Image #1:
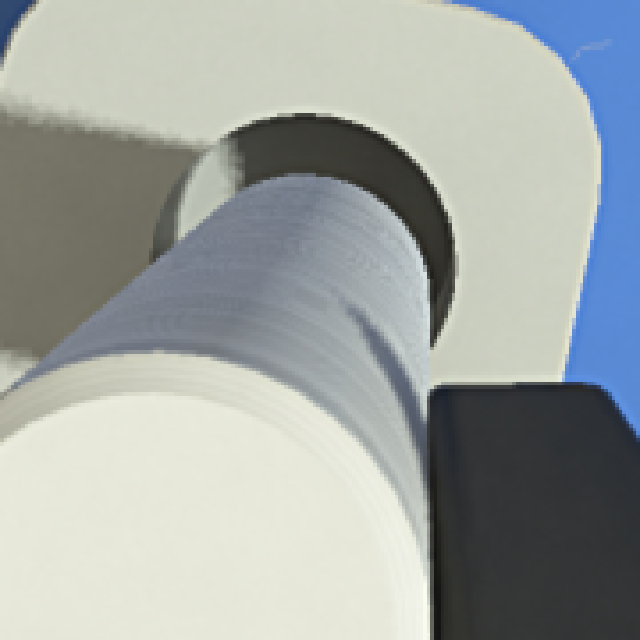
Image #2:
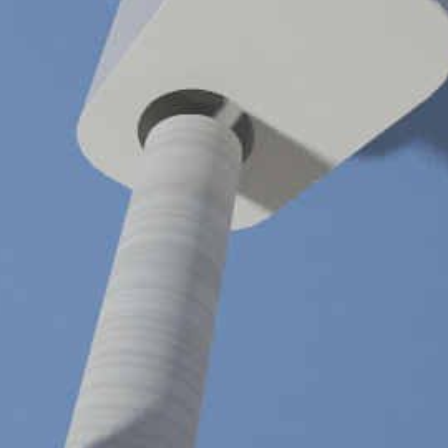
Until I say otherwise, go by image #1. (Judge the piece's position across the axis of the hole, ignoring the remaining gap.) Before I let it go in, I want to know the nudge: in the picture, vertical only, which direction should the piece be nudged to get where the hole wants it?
Up
